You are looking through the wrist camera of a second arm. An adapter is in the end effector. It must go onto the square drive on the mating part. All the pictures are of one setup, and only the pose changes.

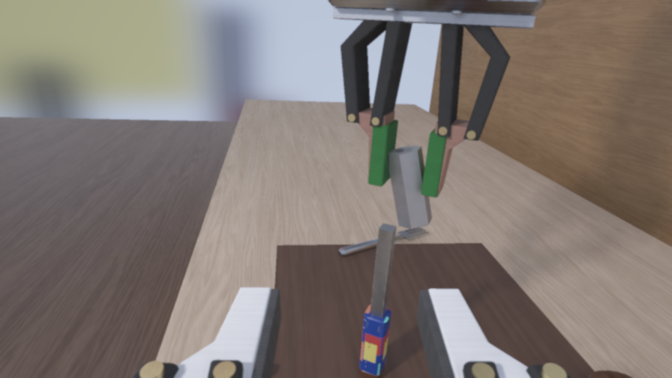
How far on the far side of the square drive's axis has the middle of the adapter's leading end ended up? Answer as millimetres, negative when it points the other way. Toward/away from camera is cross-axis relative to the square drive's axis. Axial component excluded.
+4
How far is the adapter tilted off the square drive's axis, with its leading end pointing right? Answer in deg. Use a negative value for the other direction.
+16
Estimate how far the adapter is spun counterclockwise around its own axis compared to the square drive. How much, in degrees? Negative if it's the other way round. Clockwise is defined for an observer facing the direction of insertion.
0
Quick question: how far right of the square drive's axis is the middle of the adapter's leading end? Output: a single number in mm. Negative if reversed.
+17

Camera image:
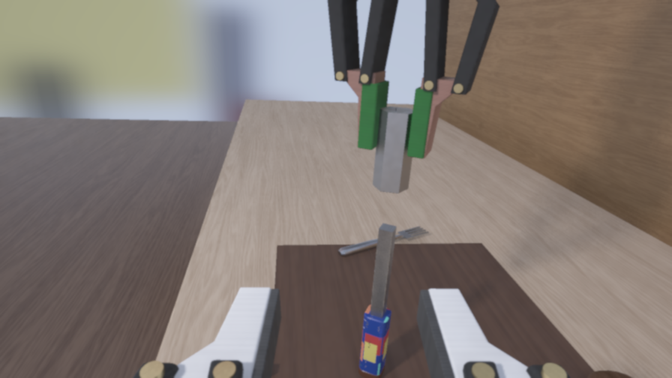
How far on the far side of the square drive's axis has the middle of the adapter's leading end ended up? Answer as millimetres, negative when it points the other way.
+2
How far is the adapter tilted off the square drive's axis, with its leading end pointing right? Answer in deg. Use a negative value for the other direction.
0
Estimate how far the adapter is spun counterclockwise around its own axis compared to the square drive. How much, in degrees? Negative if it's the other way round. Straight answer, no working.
-17
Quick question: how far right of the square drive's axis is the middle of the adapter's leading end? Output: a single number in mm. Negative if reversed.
-1

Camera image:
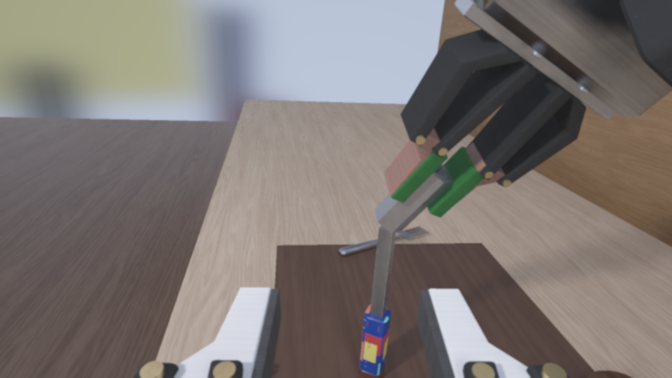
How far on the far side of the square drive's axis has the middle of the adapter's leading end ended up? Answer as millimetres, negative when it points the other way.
-2
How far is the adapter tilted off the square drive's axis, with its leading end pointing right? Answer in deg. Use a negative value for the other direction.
-31
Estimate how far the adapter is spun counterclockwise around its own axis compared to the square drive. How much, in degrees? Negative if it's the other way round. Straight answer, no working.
+36
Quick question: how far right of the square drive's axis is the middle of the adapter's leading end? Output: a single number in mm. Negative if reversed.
0

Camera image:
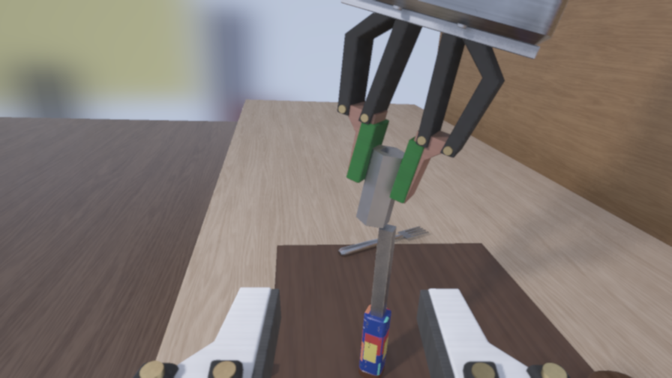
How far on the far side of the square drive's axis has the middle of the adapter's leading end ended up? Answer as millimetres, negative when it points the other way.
+3
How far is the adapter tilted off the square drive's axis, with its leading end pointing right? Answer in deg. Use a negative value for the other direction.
-8
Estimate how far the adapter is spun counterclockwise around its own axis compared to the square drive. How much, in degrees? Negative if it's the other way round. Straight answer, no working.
-4
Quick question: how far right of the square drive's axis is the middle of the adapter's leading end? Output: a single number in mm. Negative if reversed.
-10

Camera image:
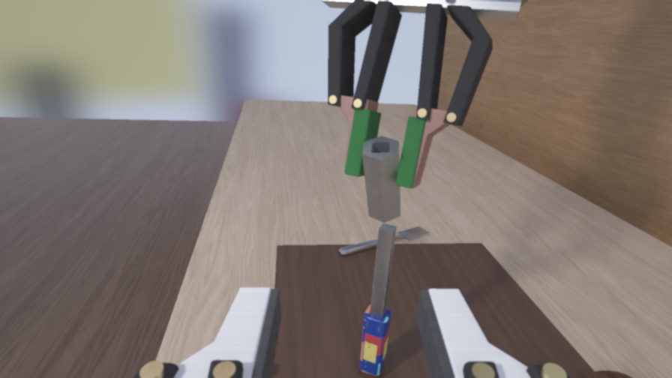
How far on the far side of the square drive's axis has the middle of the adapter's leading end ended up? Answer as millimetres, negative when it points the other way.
-4
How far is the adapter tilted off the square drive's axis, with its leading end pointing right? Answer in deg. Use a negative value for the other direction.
+7
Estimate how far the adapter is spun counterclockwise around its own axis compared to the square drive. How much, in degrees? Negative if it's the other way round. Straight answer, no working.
+16
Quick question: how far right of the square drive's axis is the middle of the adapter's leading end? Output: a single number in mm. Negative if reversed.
-3

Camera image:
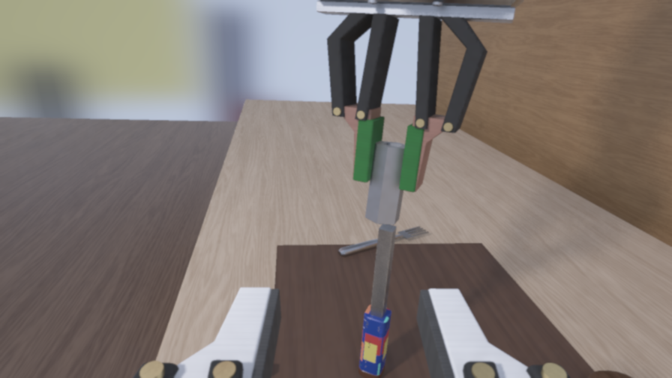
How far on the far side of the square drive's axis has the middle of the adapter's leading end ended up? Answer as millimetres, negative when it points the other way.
-2
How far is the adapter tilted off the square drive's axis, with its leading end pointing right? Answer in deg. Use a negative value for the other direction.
-2
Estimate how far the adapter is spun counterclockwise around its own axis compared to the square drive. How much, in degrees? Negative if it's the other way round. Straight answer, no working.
0
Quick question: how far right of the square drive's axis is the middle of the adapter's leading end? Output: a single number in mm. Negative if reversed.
-4

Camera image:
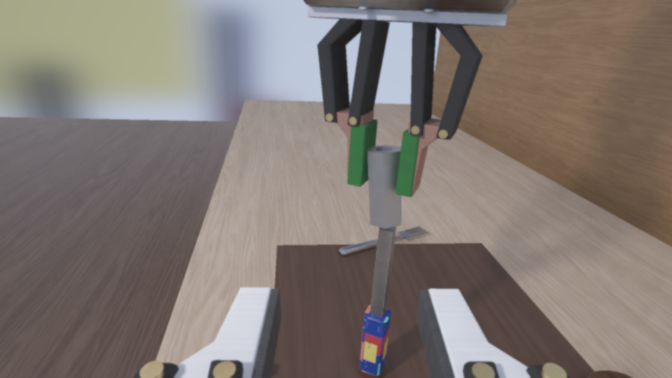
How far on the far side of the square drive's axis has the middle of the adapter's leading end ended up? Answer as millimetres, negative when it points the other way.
+1
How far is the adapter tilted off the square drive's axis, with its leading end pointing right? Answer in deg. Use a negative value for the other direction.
+7
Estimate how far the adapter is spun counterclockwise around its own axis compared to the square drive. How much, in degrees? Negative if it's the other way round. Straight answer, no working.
+13
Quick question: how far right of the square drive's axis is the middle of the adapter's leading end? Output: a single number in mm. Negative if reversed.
-2
